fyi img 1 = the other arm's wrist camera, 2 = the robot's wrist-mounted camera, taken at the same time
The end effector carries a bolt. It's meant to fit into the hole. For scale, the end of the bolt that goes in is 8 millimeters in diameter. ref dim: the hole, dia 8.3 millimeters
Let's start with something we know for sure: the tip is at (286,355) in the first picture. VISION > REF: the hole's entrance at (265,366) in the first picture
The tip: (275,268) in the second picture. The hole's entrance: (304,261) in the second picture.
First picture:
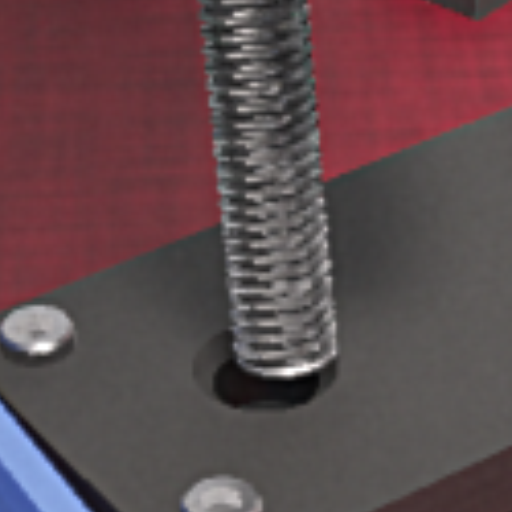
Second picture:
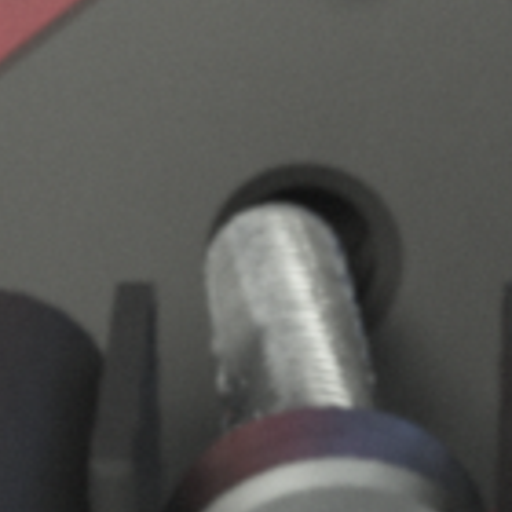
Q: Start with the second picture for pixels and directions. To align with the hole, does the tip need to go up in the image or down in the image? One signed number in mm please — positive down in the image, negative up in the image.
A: -0.2
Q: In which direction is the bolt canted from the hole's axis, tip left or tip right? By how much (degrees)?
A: left, 4.4°
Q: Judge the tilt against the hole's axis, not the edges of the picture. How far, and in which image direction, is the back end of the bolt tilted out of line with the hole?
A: 4.4° to the right
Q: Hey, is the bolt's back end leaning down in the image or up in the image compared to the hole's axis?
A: down
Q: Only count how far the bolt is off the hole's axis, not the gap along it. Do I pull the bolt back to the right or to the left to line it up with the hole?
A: right
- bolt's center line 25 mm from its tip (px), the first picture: (256,34)
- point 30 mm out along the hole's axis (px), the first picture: (255,7)
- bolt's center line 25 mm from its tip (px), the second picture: (306,457)
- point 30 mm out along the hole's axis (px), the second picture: (298,386)
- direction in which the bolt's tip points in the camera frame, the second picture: [-0.08, -0.39, 0.92]
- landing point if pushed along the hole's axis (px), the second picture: (276,265)
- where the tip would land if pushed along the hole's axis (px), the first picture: (286,364)
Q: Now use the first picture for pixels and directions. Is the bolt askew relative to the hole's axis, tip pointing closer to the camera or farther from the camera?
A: closer
